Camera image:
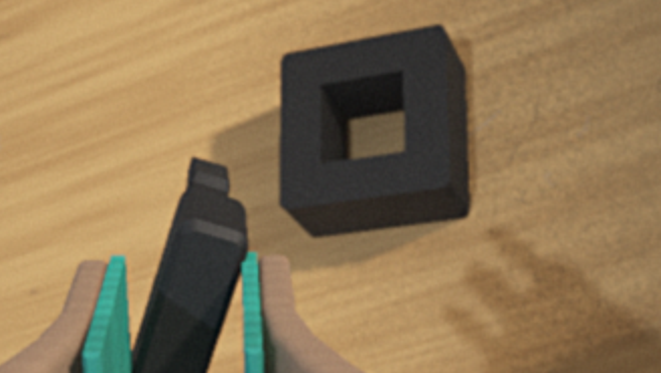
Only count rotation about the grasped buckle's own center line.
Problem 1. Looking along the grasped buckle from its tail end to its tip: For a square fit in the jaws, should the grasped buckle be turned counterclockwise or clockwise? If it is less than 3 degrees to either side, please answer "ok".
counterclockwise

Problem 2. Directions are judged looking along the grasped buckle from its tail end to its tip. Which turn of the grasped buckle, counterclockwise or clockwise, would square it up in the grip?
counterclockwise

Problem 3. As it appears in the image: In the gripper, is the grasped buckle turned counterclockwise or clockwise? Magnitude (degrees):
clockwise, 19 degrees

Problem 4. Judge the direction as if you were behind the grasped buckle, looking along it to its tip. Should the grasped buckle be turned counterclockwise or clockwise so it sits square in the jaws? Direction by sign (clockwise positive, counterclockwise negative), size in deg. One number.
-19
